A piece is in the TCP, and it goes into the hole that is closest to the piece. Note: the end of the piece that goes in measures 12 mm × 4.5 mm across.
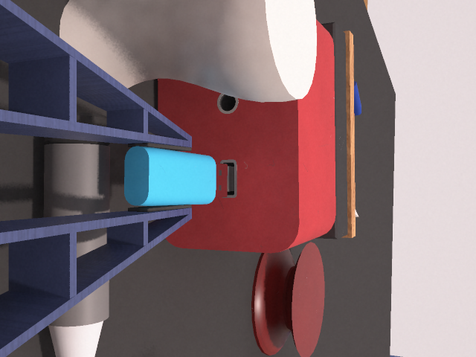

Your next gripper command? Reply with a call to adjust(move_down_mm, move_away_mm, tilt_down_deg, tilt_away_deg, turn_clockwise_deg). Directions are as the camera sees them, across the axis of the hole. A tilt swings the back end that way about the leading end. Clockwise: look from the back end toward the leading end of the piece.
adjust(-0.7, 1.1, 2, -2, -1)

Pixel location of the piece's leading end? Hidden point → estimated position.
[222, 180]

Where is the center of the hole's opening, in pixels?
[228, 178]

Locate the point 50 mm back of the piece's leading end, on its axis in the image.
[137, 175]

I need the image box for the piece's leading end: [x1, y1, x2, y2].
[216, 164, 227, 197]

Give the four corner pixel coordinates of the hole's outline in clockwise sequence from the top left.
[222, 162], [234, 162], [234, 195], [222, 195]

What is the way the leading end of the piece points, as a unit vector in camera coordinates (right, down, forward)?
[0.44, 0.03, 0.90]

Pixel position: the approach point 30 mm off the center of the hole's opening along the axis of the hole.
[188, 178]

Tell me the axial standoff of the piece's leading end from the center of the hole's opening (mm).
7.6 mm

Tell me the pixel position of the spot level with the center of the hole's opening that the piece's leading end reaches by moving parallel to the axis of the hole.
[231, 180]
